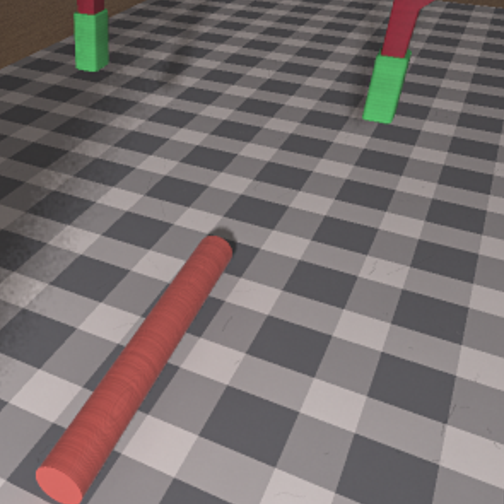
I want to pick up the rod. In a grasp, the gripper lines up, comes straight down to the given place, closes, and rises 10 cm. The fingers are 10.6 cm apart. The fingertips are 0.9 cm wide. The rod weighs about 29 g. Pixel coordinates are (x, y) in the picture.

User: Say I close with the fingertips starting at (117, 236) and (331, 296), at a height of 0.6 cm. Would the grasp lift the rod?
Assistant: Yes.
